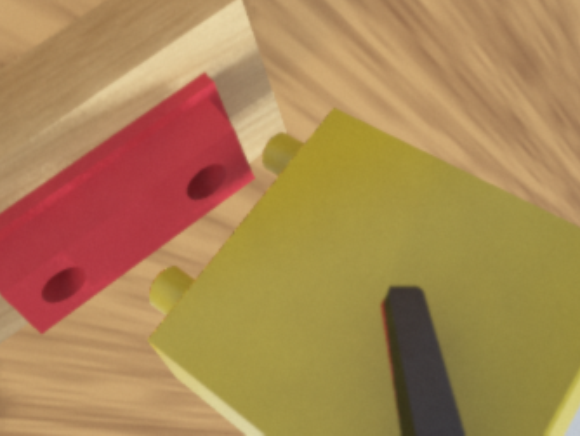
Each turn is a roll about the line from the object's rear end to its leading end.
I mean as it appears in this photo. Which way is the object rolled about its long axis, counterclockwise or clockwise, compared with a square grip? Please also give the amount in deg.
counterclockwise, 12°

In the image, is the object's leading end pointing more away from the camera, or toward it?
away
